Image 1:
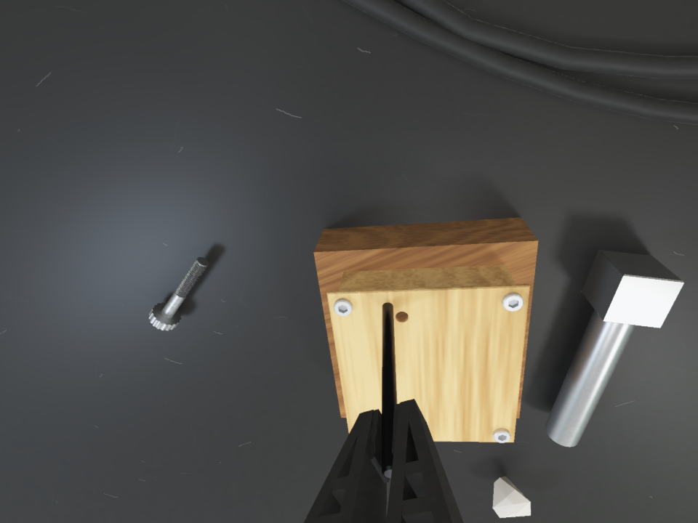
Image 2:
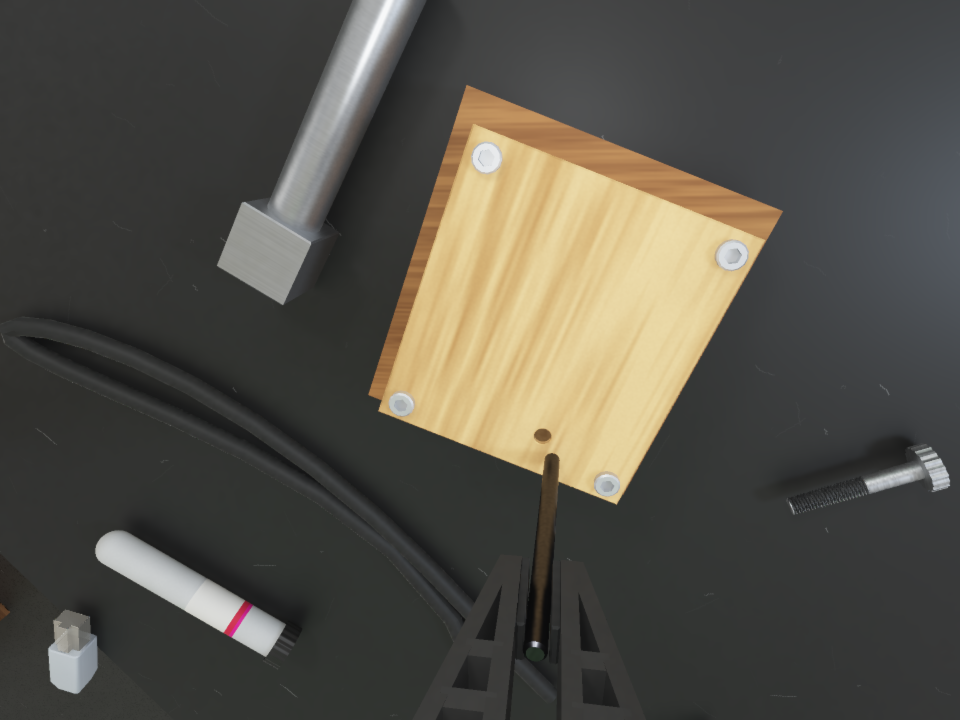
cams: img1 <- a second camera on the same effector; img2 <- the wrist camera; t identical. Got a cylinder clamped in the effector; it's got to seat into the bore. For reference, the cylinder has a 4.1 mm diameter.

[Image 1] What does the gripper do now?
Swing the cylinder's tail end 2 degrees left, pivoting on its tip. Move the cylinder 5.2 mm right and 4.6 mm away from the camera. Then slide it straight in.
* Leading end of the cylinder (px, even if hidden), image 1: [387, 306]
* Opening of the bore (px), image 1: [402, 317]
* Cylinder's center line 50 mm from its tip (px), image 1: [389, 421]
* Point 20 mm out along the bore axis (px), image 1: [402, 353]
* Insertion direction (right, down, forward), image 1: [0.10, -0.46, 0.88]
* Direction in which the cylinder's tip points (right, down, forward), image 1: [0.06, -0.48, 0.88]
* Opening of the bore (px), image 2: [542, 436]
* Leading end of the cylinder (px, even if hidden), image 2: [552, 458]
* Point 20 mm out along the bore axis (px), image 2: [539, 478]
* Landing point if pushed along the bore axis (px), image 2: [552, 458]
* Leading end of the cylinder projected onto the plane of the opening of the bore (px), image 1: [387, 305]
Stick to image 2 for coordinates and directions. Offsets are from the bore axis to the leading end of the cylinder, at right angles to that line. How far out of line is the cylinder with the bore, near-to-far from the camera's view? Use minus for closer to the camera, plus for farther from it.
+6.4 mm
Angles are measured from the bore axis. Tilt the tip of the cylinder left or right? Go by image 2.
Left
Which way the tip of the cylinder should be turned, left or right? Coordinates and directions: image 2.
It should be turned to the left.
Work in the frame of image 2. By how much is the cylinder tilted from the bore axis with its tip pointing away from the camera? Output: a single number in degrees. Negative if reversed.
2
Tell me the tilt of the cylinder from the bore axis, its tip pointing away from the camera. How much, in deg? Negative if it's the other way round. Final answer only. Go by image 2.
2
